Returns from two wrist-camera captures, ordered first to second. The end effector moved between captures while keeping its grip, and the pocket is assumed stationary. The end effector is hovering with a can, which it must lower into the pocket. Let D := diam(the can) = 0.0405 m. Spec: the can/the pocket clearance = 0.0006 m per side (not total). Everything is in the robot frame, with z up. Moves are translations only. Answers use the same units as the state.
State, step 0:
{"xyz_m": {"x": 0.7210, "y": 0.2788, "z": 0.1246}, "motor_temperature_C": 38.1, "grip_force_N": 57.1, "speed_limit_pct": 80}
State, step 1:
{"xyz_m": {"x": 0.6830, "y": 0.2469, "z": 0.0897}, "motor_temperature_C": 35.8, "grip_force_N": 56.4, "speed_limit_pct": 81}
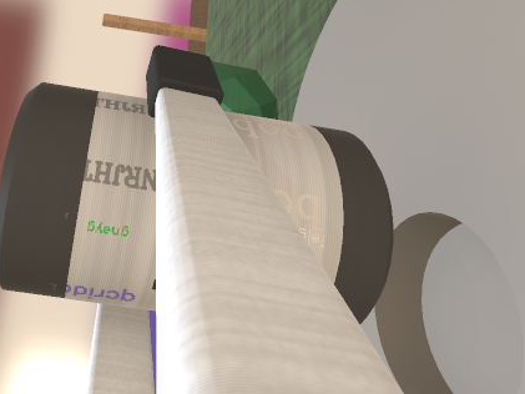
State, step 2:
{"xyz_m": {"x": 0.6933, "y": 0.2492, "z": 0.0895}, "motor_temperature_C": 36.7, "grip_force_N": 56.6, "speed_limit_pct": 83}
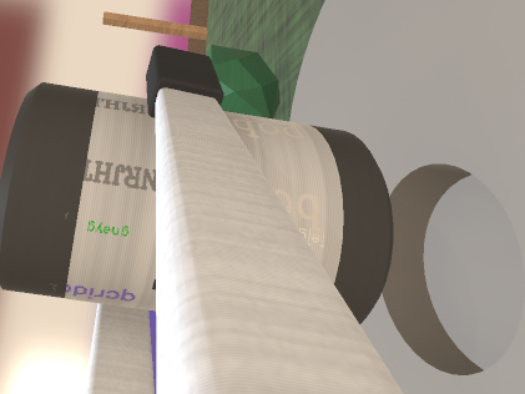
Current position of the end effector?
{"x": 0.6933, "y": 0.2492, "z": 0.0895}
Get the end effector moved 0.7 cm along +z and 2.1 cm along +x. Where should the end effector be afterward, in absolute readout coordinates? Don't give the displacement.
{"x": 0.7143, "y": 0.2492, "z": 0.0965}
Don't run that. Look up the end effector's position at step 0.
{"x": 0.7210, "y": 0.2788, "z": 0.1246}
